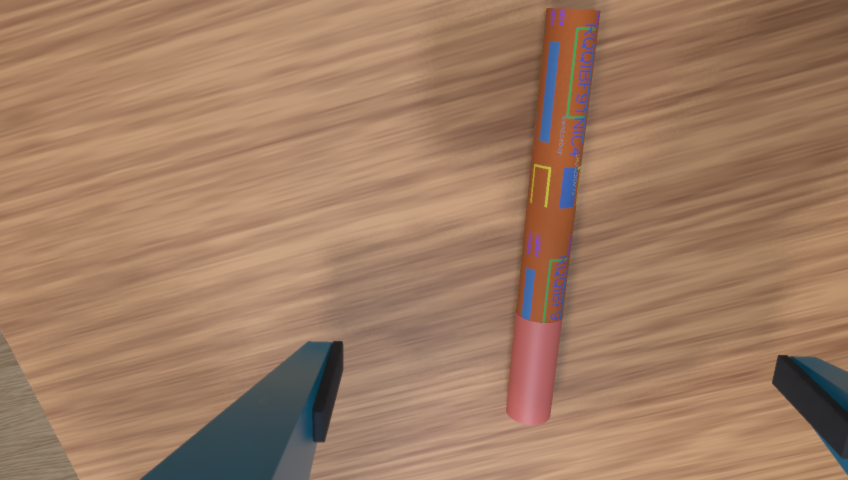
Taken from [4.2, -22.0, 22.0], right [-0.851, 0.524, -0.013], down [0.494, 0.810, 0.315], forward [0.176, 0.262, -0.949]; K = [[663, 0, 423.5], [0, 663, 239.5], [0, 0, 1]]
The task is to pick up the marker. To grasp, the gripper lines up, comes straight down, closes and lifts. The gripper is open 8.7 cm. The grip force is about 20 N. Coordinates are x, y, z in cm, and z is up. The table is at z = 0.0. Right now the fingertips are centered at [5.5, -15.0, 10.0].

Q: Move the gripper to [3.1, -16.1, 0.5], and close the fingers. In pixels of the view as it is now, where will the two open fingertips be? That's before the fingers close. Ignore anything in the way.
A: [422, 157] and [688, 165]

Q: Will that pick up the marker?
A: Yes
